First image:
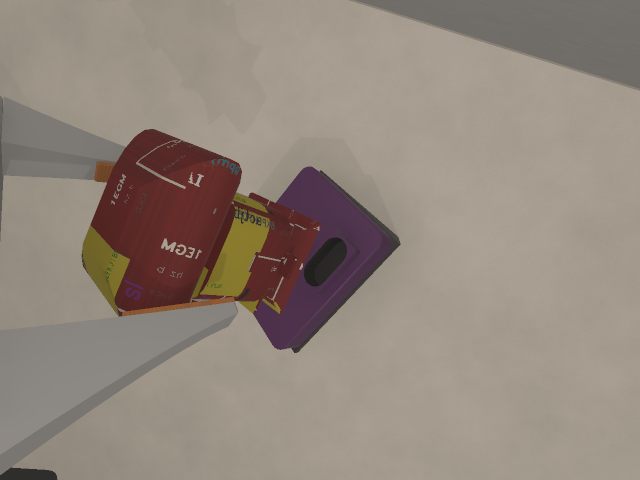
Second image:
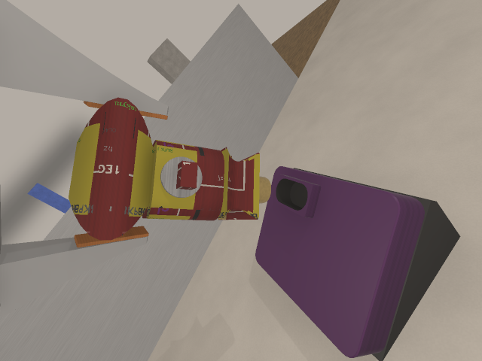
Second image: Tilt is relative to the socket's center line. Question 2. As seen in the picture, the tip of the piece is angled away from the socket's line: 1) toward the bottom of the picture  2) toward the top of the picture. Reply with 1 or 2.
2
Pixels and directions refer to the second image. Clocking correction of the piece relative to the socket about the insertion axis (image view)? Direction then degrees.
CW 19.1 deg
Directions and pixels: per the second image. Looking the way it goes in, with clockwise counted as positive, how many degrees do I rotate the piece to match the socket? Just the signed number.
+19.1
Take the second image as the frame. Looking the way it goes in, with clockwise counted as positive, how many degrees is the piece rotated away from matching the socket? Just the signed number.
-19.1
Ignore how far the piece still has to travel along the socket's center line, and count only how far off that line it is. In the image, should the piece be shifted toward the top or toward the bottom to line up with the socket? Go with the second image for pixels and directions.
Toward the top
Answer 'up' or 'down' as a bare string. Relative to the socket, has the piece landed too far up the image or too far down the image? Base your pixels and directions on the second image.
down
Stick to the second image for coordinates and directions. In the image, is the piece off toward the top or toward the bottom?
Bottom
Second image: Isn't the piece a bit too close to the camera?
Yes
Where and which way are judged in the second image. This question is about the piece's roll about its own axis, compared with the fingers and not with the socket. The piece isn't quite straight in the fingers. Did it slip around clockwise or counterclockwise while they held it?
It slipped around counterclockwise, 28.5 degrees.
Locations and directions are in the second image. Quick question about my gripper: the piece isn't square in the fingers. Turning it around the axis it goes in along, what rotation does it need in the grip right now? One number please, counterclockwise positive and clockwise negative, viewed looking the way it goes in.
-28.5°
